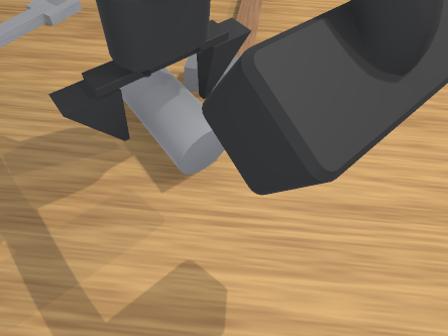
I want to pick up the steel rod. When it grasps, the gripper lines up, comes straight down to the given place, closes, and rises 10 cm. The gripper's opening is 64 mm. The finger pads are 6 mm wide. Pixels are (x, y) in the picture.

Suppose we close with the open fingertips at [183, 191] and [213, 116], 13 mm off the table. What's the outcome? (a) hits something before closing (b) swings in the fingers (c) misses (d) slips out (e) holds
d
